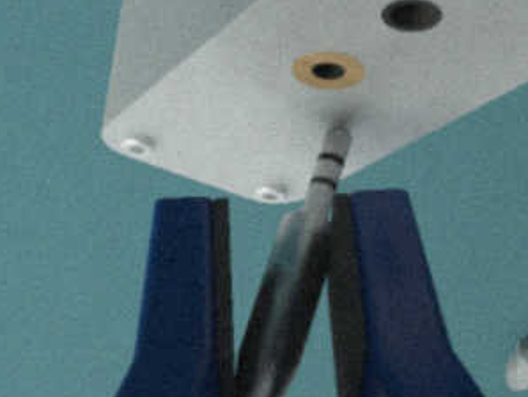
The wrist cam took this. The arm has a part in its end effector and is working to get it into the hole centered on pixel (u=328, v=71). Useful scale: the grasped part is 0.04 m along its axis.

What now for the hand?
Swing the part's rear end 11° right and 3° away from the camera, pivoting on its tip. Move the part 2 mm left and 14 mm towards the camera. Then slide it straight in.
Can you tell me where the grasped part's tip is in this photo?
(340, 132)
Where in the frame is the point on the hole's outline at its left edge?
(311, 69)
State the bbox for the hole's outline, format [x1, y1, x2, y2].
[311, 62, 345, 79]
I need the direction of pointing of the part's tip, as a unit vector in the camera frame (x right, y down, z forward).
[0.32, -0.88, 0.35]
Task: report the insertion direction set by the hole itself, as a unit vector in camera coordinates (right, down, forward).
[0.13, -0.94, 0.32]
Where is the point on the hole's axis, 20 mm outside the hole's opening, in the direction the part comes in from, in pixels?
(313, 227)
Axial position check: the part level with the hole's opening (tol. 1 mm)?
yes
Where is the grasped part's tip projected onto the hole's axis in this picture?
(328, 73)
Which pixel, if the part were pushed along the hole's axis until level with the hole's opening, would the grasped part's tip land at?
(340, 129)
